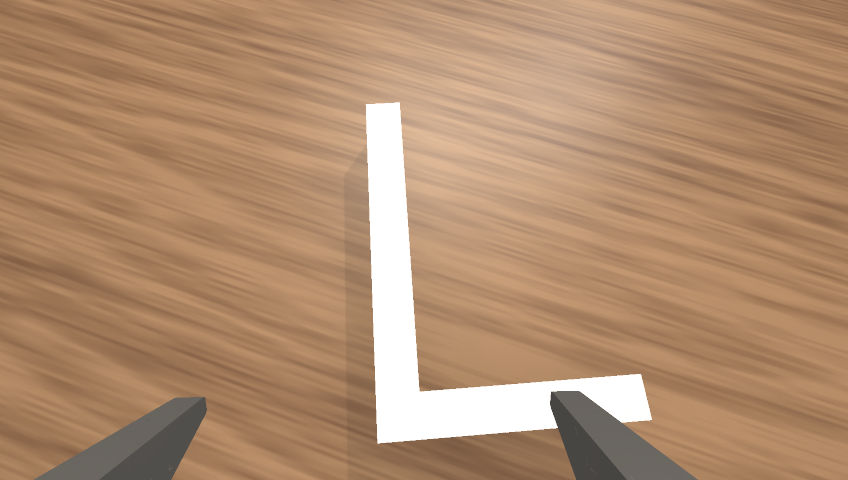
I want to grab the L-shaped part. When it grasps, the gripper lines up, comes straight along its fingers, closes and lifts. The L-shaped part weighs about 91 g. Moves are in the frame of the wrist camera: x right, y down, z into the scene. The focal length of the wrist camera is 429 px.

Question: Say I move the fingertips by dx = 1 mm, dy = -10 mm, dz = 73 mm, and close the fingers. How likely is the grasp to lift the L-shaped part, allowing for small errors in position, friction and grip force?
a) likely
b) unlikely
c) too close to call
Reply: a

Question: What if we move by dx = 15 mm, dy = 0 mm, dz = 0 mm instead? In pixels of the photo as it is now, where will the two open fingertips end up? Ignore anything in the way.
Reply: (266, 403) and (610, 397)
